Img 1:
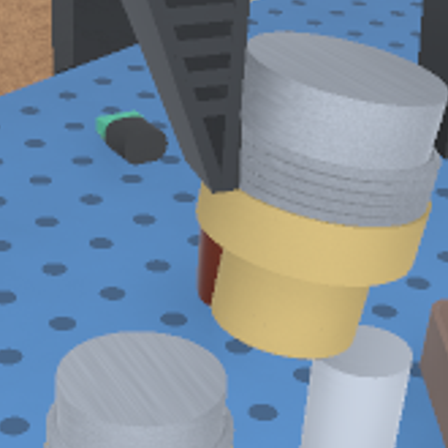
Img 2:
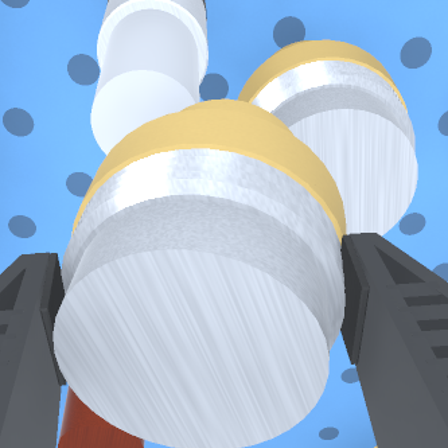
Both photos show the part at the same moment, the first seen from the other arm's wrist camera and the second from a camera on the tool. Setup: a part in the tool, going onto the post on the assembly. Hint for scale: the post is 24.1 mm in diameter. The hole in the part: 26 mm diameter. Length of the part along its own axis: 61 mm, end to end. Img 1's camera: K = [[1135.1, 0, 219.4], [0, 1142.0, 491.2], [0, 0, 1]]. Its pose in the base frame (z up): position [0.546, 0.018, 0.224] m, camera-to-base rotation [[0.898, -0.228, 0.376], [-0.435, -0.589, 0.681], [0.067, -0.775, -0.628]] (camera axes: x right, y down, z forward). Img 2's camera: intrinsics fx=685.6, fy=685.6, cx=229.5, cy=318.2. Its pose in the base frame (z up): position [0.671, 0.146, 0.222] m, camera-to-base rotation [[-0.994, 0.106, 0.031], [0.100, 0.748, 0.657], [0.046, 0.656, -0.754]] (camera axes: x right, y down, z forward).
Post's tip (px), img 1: (363, 350)
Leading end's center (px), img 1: (282, 320)
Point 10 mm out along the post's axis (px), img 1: (369, 314)
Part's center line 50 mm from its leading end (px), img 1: (335, 118)
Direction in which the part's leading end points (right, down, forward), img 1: [-0.20, 0.79, 0.58]
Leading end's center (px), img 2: (226, 174)
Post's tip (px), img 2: (145, 123)
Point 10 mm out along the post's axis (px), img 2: (143, 144)
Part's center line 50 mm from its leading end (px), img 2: (198, 318)
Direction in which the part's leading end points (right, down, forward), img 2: [0.09, -0.65, 0.75]
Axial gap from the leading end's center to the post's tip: 4.7 mm
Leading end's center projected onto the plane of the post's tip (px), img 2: (226, 164)
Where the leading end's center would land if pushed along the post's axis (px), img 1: (280, 337)
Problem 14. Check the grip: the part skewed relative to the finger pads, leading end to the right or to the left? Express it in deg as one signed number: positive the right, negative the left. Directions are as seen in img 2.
10.5
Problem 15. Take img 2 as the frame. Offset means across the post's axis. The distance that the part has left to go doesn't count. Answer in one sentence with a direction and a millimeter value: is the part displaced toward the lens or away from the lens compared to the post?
It is displaced 9.6 mm away from the lens.
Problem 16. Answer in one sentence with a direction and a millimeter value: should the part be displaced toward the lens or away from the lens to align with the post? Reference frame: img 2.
It should be displaced 9.6 mm toward the lens.
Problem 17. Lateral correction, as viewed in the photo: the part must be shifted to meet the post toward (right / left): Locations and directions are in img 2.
Left
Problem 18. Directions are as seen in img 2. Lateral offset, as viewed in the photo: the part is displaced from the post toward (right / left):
Right
